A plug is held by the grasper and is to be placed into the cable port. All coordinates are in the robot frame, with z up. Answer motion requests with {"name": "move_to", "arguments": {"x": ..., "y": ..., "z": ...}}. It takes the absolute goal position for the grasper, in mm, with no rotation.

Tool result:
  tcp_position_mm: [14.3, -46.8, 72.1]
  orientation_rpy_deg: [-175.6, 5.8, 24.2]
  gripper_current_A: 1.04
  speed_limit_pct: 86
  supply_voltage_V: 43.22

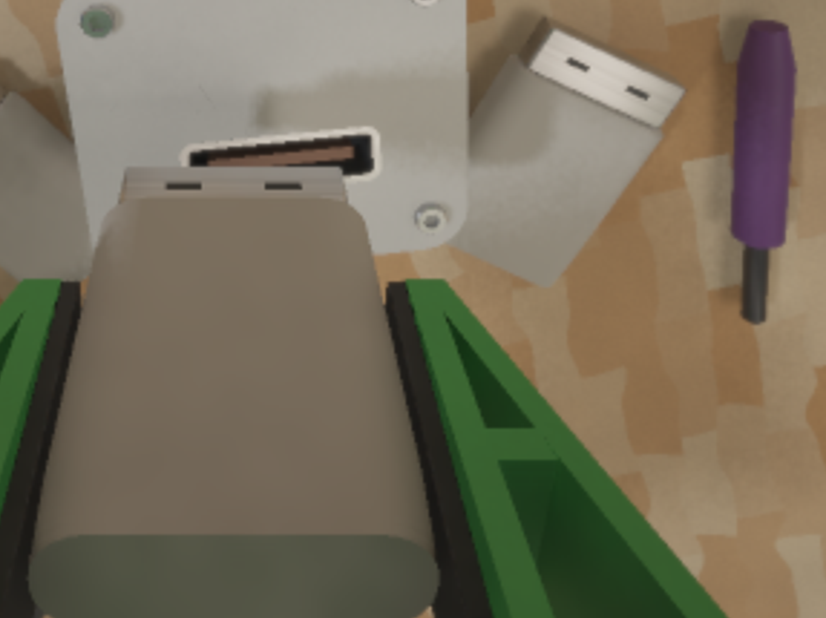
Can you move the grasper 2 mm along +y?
{"name": "move_to", "arguments": {"x": 14.3, "y": -44.8, "z": 72.1}}
